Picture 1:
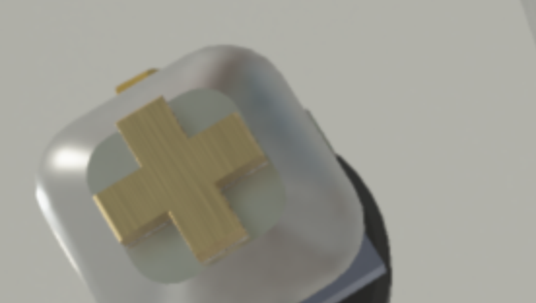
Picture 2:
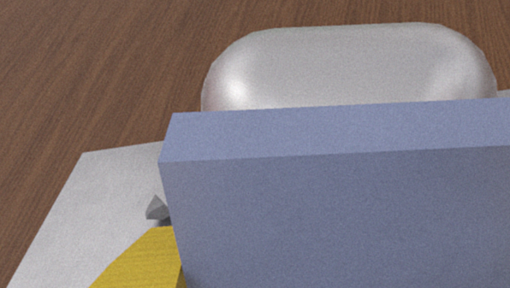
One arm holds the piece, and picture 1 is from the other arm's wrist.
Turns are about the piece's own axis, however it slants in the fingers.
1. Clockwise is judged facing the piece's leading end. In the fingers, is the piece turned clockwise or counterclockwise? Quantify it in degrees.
2° counterclockwise
